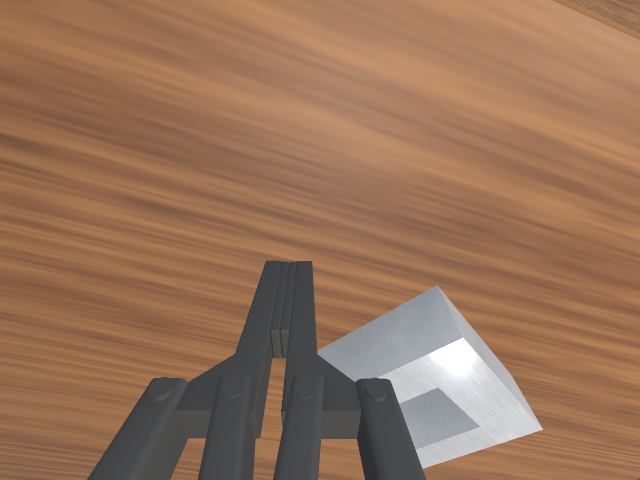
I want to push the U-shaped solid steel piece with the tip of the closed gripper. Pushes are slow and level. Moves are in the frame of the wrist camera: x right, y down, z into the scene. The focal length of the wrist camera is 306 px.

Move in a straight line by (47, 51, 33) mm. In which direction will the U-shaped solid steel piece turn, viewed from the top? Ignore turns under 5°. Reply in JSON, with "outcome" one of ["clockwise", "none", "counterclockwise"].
{"outcome": "none"}

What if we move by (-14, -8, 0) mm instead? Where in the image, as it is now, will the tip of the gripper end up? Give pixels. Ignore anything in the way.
(251, 252)

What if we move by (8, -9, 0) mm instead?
(311, 248)

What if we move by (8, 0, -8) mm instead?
(312, 276)
